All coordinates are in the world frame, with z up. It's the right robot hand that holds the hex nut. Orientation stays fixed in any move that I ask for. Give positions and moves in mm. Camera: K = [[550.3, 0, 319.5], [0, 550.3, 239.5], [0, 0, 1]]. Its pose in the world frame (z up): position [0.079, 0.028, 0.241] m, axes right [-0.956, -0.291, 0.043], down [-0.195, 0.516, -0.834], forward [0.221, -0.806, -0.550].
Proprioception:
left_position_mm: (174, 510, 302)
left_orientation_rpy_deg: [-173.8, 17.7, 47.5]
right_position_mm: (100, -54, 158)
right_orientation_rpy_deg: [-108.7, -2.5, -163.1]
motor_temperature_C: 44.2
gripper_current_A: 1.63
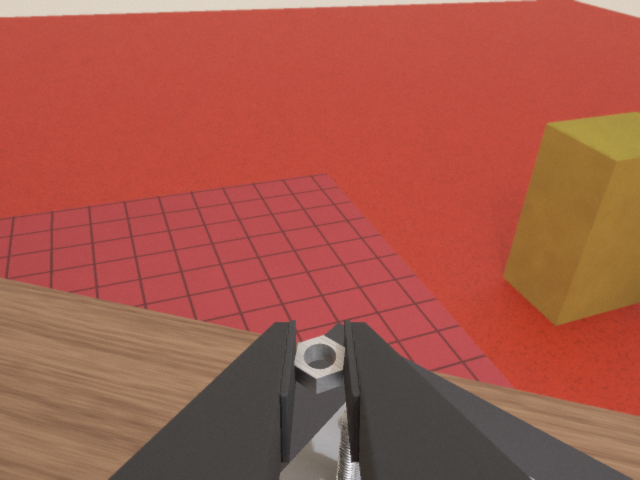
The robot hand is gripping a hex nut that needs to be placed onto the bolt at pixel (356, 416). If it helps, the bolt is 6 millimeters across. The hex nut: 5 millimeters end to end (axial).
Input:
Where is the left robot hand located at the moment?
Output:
(174, 510, 302)
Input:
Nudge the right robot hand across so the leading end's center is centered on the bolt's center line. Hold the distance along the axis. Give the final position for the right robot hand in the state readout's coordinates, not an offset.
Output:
(92, -54, 158)
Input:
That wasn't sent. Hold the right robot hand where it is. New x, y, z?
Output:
(100, -54, 158)
